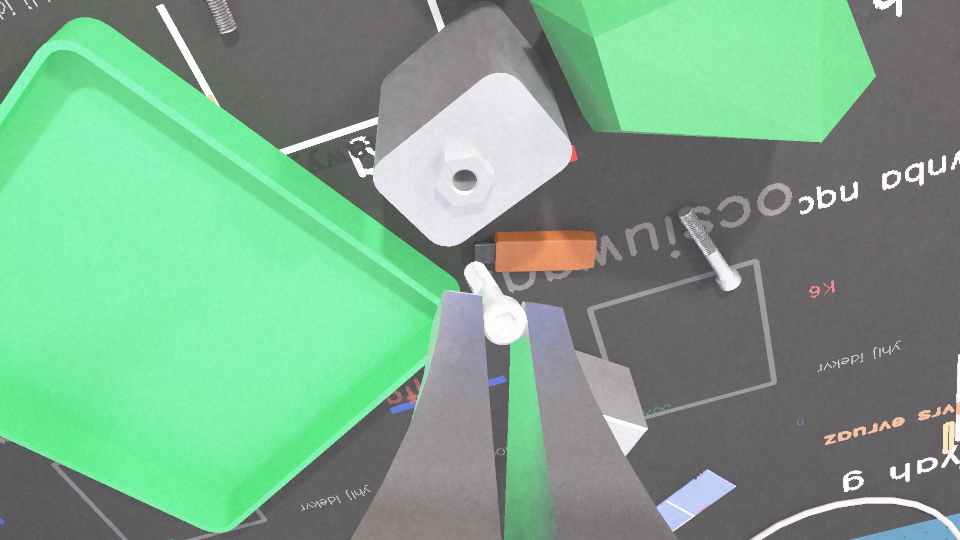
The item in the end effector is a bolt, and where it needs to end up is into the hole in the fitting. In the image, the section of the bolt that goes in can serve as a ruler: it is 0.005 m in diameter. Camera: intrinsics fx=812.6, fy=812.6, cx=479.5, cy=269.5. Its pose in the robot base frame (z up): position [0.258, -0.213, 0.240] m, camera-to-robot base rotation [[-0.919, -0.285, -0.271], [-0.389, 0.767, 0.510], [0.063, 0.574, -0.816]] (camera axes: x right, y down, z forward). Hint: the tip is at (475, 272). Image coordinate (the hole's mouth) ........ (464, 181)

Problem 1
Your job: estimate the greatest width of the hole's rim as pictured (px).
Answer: 24 px
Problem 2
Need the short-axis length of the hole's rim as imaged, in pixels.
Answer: 21 px
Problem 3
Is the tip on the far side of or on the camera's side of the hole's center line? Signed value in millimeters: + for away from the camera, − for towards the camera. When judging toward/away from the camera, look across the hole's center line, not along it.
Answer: 5.9
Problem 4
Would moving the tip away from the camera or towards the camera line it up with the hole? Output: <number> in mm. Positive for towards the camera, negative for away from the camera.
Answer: 5.9
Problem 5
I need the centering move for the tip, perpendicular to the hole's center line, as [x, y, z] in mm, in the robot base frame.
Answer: [3.1, -5.1, 0.0]
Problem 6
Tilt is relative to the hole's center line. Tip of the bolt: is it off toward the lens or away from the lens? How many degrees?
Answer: Away from the lens, 21°
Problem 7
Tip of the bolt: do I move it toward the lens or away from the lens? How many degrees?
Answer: Toward the lens, 21°
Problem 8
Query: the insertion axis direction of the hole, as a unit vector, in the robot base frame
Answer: [0.00, 0.00, -1.00]
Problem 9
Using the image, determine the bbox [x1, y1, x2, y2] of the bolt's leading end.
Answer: [464, 261, 486, 283]
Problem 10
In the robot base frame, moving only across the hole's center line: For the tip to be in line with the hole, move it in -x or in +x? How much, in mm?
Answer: +x, 3.1 mm
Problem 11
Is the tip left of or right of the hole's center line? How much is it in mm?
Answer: right, 0.4 mm
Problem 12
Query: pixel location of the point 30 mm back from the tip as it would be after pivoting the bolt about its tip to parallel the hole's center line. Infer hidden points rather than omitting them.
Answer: (485, 368)
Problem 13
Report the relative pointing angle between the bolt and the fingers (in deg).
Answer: 37°
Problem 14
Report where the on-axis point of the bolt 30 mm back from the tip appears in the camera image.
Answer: (499, 313)
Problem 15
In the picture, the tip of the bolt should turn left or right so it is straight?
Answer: right
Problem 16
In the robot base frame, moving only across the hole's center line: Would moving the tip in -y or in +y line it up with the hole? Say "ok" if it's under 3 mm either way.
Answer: -y
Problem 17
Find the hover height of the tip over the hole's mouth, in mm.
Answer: 28.8 mm
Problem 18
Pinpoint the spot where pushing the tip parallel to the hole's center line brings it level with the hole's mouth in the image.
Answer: (468, 203)
